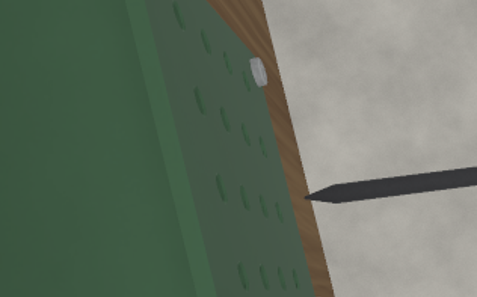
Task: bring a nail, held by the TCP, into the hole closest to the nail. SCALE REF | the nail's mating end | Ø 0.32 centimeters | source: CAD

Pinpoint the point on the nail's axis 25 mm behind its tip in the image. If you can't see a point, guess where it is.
[457, 178]

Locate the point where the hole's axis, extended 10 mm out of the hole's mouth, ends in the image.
[308, 182]

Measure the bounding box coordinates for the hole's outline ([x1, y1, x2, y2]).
[240, 186, 248, 210]

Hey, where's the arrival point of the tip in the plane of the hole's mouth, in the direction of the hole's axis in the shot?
[252, 210]

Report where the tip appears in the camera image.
[304, 197]

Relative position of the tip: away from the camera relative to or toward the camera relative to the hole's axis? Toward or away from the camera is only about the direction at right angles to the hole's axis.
Away

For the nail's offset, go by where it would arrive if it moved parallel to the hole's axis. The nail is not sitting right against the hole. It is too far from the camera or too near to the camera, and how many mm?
Too far from the camera, by 3.1 mm.

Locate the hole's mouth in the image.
[244, 198]

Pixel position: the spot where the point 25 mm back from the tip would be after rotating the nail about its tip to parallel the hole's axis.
[454, 161]

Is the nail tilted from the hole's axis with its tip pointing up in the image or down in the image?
Up

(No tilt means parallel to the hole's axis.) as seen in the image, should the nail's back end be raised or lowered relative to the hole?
it should be raised.

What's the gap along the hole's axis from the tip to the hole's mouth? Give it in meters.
0.0083 m

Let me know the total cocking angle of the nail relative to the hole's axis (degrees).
8 degrees
